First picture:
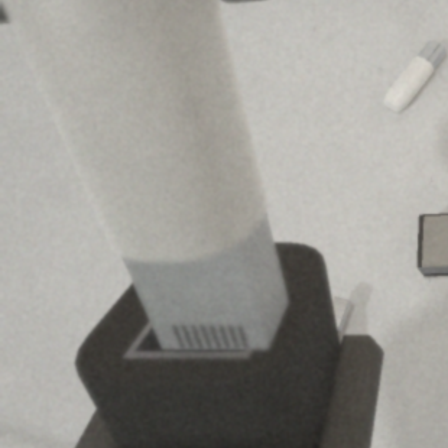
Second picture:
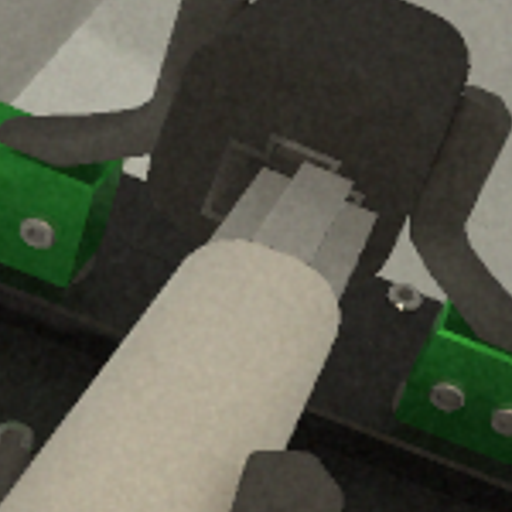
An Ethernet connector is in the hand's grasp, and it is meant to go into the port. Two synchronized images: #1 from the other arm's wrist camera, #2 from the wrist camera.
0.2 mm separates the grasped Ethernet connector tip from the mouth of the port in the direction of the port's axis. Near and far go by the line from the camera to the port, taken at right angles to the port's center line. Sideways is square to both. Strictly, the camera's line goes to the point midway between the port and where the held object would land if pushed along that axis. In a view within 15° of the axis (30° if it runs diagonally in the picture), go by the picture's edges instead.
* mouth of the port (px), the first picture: (205, 325)
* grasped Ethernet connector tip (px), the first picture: (229, 325)
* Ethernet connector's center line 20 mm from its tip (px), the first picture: (181, 182)
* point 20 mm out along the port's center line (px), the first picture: (154, 180)
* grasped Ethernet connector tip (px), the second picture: (309, 217)
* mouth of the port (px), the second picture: (282, 204)
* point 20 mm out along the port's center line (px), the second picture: (204, 321)
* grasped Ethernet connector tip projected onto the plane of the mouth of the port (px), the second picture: (310, 217)
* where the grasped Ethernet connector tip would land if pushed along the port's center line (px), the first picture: (229, 326)
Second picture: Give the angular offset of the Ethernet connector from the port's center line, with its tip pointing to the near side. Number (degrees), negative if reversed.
1
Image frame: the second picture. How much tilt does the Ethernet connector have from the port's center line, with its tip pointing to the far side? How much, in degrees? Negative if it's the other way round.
-1
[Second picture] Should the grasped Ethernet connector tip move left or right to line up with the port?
left
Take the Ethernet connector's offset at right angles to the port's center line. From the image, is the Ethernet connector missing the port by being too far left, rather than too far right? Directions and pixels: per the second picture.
No
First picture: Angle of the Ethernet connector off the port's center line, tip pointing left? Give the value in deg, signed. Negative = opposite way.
-1
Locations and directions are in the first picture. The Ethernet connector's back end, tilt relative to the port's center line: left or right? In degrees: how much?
1° left
